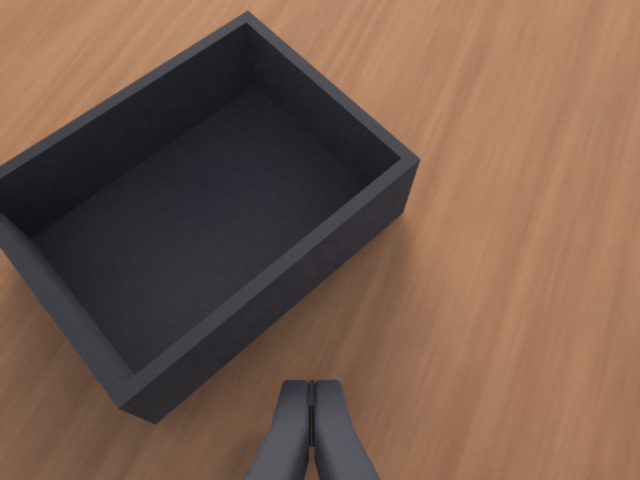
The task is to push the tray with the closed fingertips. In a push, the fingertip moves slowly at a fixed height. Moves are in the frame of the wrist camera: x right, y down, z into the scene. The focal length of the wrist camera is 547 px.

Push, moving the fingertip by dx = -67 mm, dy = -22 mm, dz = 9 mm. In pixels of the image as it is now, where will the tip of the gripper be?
(99, 321)

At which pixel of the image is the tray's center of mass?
(207, 210)

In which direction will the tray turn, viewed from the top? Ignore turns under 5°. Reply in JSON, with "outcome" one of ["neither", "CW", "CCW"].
{"outcome": "CW"}

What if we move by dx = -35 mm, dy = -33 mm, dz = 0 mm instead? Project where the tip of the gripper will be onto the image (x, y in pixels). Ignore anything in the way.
(194, 289)

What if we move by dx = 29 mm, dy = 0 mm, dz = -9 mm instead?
(414, 408)

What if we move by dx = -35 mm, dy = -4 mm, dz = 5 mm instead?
(197, 380)
